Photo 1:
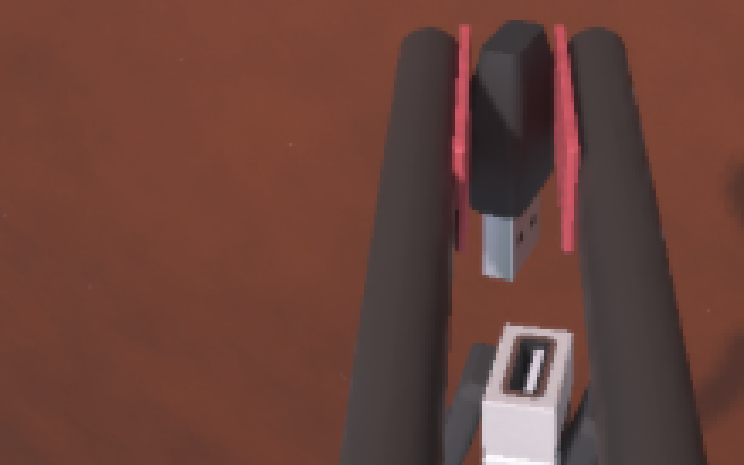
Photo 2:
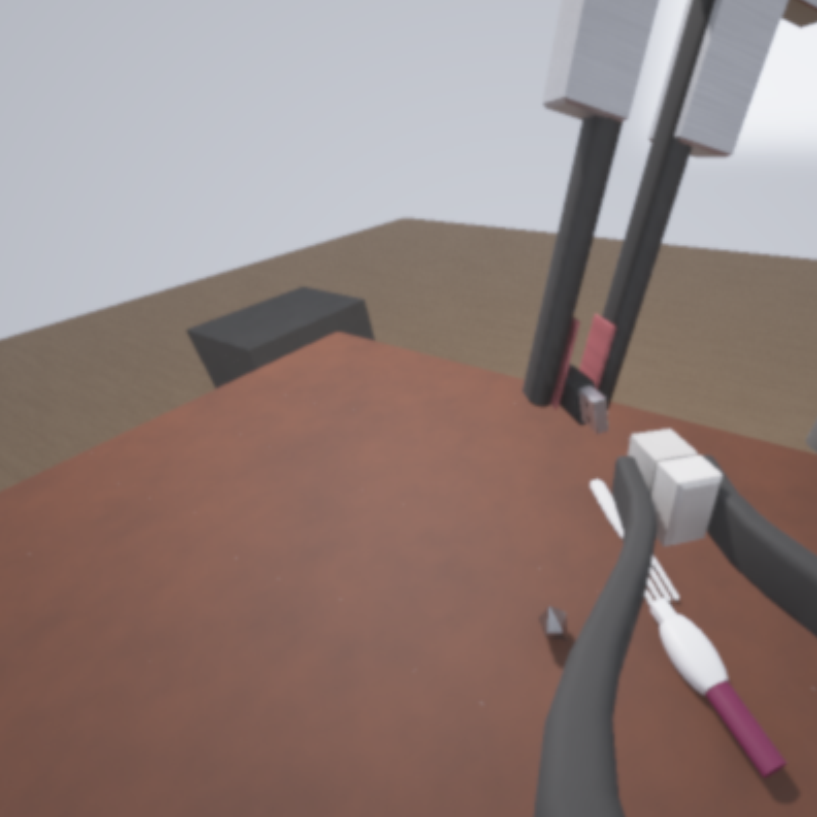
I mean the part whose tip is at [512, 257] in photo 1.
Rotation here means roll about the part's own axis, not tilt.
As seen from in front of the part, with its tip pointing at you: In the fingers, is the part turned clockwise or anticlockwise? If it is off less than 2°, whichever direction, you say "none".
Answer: Anticlockwise
